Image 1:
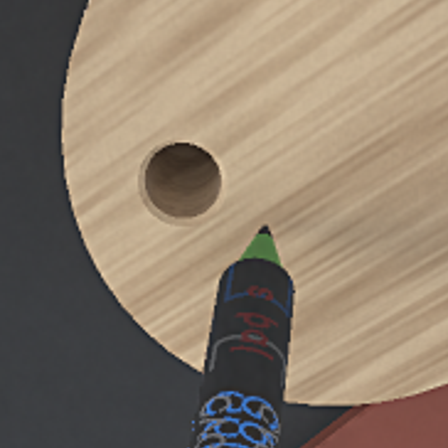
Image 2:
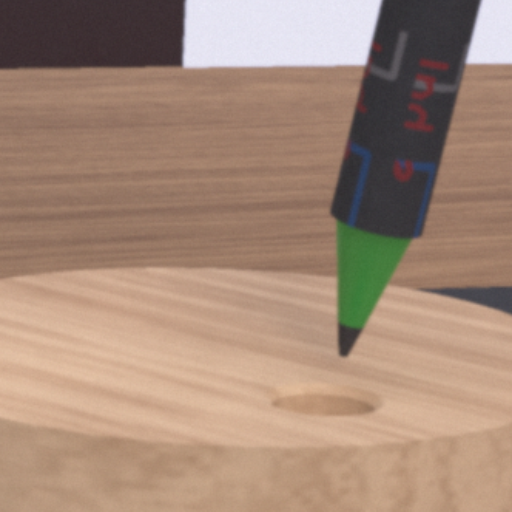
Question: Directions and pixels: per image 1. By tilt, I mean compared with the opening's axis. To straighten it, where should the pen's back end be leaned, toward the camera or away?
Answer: It should be leaned toward the camera.
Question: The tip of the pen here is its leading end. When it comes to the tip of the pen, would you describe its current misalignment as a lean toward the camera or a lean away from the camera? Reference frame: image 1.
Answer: Toward
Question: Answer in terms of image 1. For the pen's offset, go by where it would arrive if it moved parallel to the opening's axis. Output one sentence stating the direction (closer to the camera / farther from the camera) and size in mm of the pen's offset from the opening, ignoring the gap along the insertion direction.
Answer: The pen is 6.2 mm farther from the camera.
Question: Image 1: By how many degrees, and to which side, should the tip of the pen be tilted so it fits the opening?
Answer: 7° to the left
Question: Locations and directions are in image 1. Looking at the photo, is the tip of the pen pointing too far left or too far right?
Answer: It's pointing too far right.
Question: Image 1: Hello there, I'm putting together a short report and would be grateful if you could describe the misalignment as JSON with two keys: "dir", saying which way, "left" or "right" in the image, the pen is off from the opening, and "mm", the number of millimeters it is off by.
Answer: {"dir": "right", "mm": 11.5}
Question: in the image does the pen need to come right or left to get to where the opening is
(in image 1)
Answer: left
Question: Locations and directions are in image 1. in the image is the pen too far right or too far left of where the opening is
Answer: too far right
